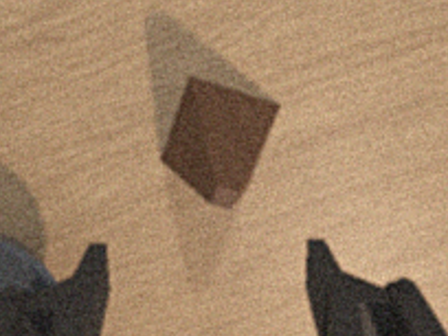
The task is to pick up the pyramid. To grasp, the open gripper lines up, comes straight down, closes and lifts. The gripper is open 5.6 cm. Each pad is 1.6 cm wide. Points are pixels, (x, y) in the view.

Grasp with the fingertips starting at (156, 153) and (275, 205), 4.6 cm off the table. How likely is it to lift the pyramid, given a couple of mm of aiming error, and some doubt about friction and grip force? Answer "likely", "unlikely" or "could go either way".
likely
